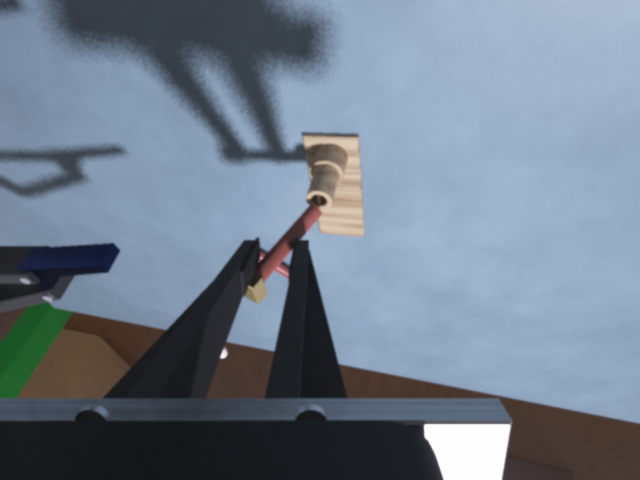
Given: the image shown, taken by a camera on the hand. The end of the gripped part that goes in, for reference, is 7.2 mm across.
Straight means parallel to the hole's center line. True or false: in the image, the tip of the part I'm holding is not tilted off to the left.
True
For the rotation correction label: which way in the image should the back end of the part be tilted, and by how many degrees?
Right, 20°
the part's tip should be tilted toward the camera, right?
no
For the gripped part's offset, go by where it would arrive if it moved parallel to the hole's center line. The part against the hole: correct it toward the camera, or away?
toward the camera
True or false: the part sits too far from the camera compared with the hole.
True
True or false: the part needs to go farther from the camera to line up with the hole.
False
